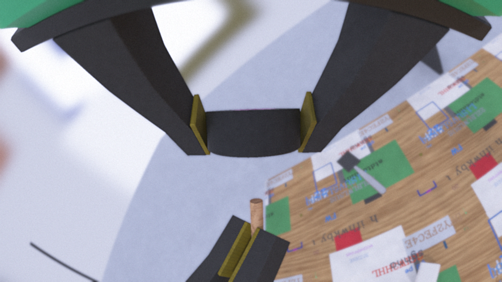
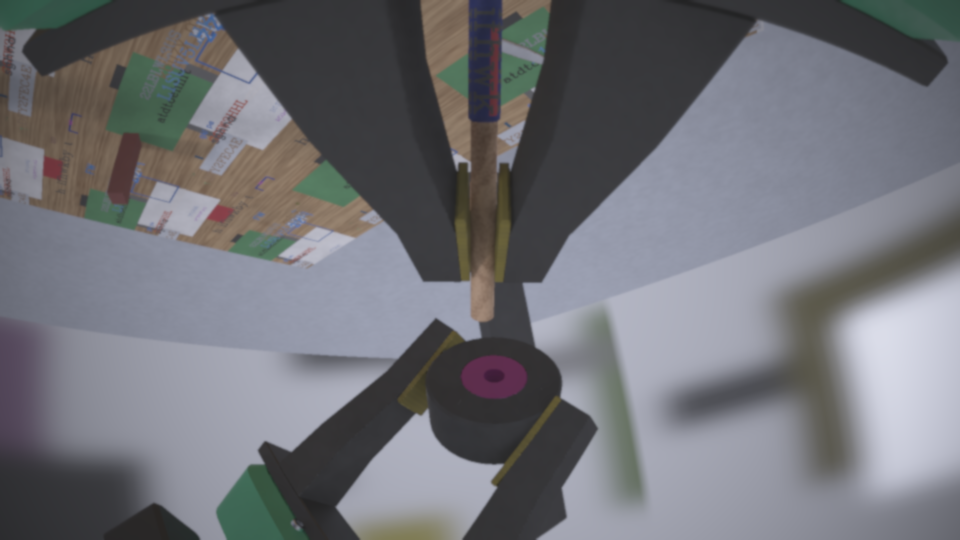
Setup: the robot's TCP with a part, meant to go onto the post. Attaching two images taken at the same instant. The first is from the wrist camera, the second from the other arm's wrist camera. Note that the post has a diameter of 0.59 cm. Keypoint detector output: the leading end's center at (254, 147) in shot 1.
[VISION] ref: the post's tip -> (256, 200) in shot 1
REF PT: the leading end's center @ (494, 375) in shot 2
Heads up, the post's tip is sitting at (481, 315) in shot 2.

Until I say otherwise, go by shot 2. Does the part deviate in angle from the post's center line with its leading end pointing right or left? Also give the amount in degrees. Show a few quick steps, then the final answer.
Leading end at (494, 375)
10 mm back along its center line: (493, 399)
If it were straight, that would be at (493, 400)
The difference has a component of 0.3 px right
At about 3.27 px/mm, that's 0.3 / 3.27 = 0.1 mm
Its tail end leans asin(0.1 / 10) = 1° that way, so its leading end points left
Answer: Left, 1°
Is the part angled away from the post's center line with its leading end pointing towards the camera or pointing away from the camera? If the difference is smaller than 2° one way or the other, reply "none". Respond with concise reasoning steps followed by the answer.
Leading end at (494, 375)
10 mm back along its center line: (493, 399)
If it were straight, that would be at (493, 400)
The difference has a component of 0.3 px away from the camera
At about 2.22 px/mm, that's 0.3 / 2.22 = 0.1 mm
Its tail end leans asin(0.1 / 10) = 1° that way, so its leading end points towards the camera
Answer: none
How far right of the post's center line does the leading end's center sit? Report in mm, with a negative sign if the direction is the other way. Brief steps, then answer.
Leading end at (494, 375), post at (481, 315)
Gap along the axis ≈ 23.0 mm
Pushed straight on, it lands at (496, 308)
Its miss has a component of 14.2 px right
Scale that way ≈ 3.86 px/mm
Offset = 14.2 / 3.86 = 3.7 mm
Answer: +3.7
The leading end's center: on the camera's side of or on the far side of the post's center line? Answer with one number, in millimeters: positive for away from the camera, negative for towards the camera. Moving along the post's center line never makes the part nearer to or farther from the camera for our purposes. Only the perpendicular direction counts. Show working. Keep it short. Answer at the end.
Shot 2: leading end at (494, 375), post at (481, 315)
Shot 1: leading end at (254, 147), post at (256, 200)
Let g be the gap along the axis, d the offset away from shot 2's camera, and s the offset to the right in shot 2
s ≈ 3.7 mm
In shot 2 it looks 17.6 mm out along the axis: 0.85 g - 0.53 d + 0.01 s = 17.6
In shot 1 it looks 23.0 mm out along the axis: 0.91 g + 0.3 d + 0.3 s = 23.0
Solving: g = 22.9 mm, d = 3.6 mm
Answer: +3.6
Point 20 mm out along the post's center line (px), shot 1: (254, 157)
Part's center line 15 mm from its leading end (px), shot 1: (253, 113)
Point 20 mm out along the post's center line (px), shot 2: (481, 375)
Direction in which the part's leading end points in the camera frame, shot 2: [0.00, -0.89, -0.46]
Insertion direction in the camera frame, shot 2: [0.01, -0.90, -0.45]
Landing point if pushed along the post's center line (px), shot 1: (256, 196)
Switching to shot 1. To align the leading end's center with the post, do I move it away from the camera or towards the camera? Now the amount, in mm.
Towards, 5.1 mm
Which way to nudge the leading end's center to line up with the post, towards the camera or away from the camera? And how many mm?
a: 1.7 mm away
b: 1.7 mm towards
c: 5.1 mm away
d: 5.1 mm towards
d
